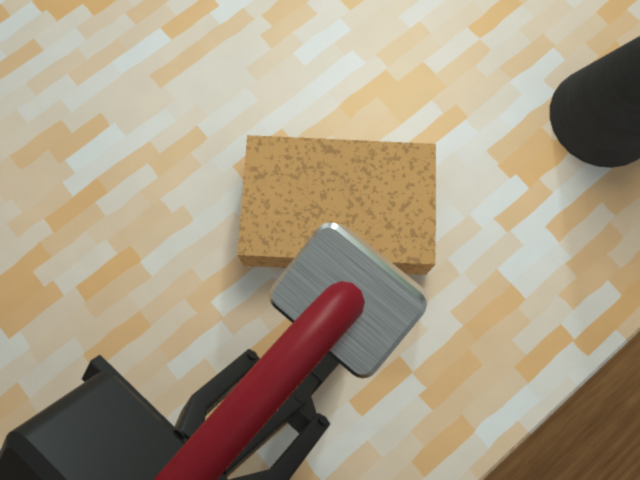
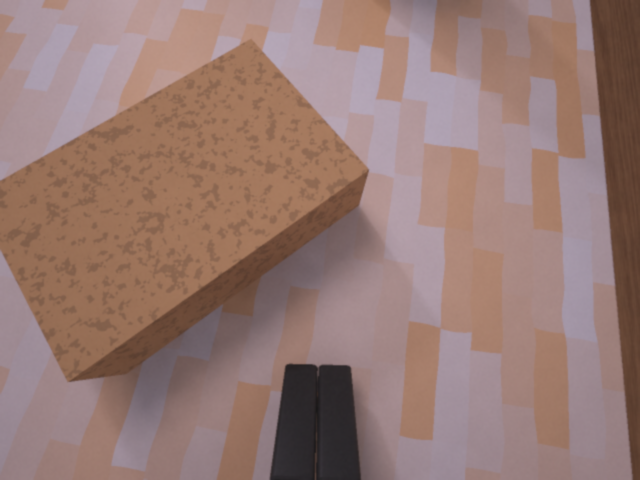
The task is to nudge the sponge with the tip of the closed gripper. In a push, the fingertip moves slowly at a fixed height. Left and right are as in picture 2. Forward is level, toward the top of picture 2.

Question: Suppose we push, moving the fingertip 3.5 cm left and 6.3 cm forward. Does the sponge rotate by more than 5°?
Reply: Yes.

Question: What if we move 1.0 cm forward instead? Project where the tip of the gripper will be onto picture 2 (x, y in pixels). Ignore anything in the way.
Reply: (317, 346)
